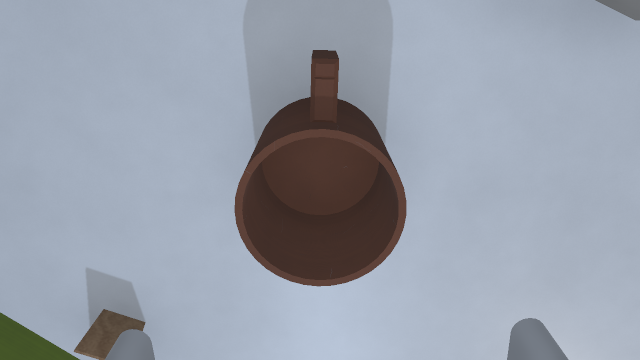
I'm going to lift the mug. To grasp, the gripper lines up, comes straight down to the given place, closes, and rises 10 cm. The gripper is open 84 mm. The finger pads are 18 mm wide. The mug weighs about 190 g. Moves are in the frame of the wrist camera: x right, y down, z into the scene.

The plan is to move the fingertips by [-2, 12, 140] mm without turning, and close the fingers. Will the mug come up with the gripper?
No.

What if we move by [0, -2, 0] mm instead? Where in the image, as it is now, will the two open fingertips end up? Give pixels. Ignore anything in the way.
[156, 346] and [506, 336]

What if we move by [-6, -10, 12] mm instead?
[150, 300] and [465, 291]
